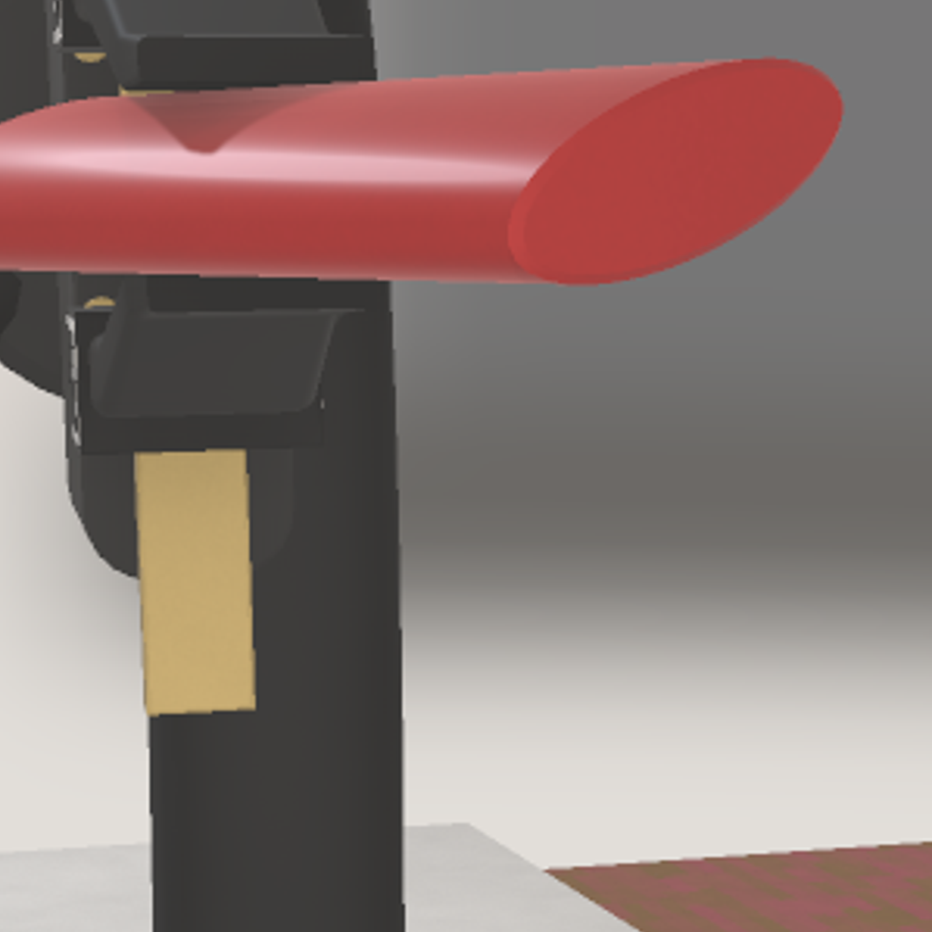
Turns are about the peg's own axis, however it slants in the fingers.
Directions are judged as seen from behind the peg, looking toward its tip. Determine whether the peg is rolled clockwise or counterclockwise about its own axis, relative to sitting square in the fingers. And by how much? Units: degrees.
clockwise, 17°

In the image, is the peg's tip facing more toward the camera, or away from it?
toward
